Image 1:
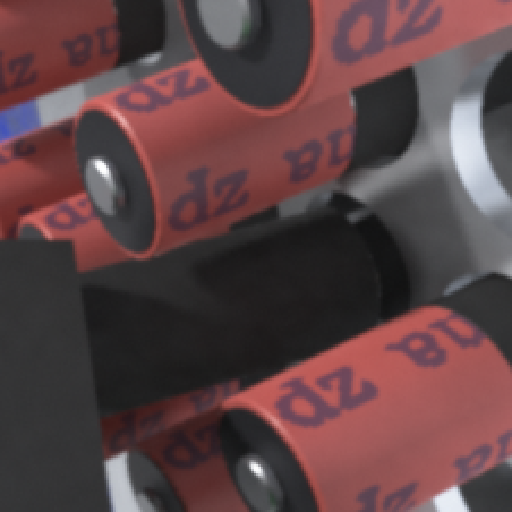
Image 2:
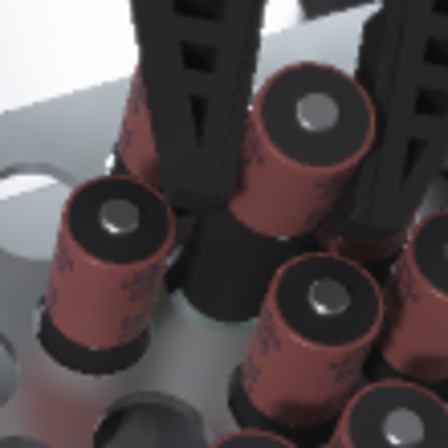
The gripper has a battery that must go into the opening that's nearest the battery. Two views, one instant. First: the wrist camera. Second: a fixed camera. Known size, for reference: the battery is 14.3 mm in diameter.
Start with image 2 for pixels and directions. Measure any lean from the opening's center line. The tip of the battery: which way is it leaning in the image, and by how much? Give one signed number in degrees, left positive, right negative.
4°

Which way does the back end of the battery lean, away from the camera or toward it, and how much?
Toward the camera, 9 degrees.

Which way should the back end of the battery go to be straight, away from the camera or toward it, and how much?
Away from the camera, 9 degrees.
